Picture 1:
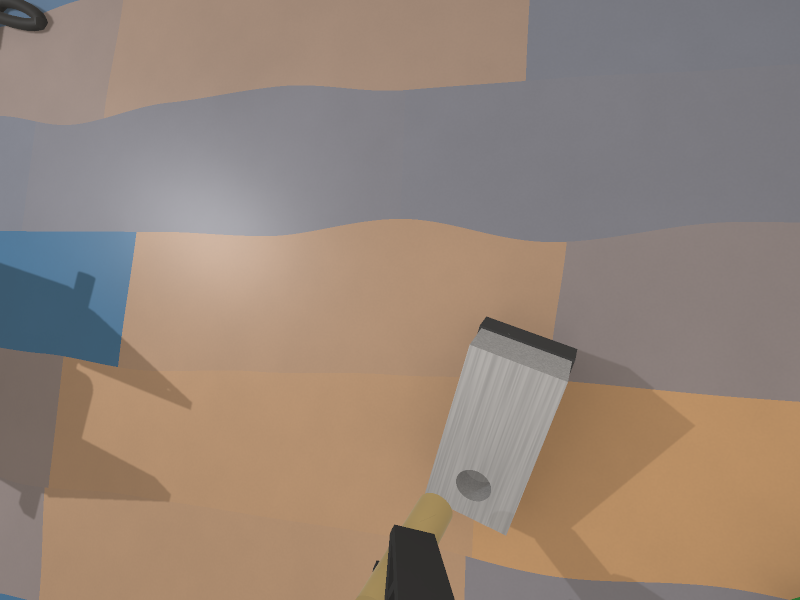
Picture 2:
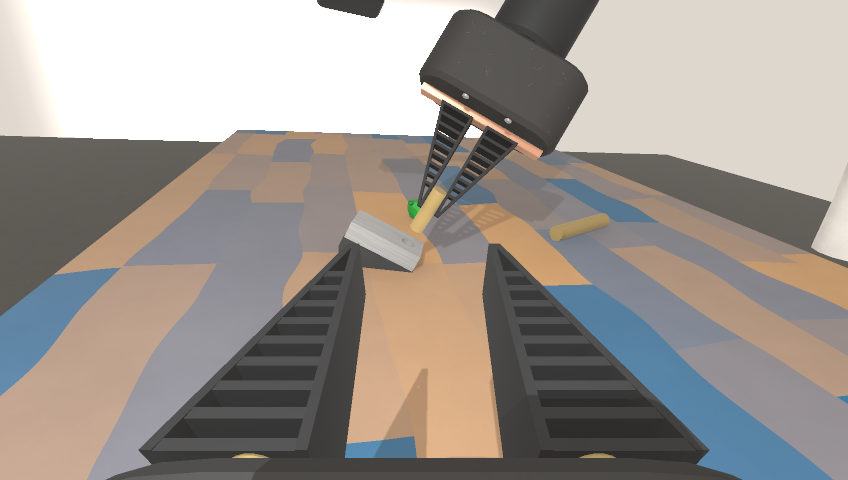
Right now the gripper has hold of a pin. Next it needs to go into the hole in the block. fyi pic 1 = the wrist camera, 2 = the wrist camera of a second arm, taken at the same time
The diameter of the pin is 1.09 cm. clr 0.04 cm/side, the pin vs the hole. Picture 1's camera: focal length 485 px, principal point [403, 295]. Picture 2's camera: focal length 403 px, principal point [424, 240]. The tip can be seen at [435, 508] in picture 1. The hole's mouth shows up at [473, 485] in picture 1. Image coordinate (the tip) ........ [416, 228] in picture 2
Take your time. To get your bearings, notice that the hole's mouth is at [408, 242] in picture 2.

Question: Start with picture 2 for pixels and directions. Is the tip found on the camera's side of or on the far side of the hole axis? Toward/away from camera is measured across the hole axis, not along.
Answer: camera's side

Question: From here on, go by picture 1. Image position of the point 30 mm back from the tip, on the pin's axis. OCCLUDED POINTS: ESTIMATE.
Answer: [387, 592]

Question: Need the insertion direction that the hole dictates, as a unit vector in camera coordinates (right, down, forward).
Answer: [0.38, -0.28, 0.88]

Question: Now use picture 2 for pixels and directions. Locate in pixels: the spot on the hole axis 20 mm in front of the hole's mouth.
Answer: [419, 222]

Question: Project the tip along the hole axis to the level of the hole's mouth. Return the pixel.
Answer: [406, 246]

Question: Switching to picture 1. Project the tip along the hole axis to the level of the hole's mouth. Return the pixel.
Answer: [452, 474]

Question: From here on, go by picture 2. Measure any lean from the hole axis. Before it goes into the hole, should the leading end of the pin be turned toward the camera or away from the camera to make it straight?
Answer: toward

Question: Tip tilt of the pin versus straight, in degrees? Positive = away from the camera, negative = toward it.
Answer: +2.9°

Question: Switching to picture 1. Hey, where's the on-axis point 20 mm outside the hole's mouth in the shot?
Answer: [455, 529]

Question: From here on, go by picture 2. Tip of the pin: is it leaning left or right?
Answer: Left.

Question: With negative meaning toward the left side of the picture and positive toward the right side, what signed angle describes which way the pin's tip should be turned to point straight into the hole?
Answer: +2.8°

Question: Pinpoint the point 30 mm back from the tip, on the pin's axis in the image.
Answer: [435, 197]

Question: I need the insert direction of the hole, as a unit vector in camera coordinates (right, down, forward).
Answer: [-0.46, 0.80, 0.39]

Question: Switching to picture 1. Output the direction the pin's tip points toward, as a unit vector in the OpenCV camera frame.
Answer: [0.44, -0.30, 0.84]

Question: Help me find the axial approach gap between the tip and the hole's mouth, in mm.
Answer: 16.9 mm
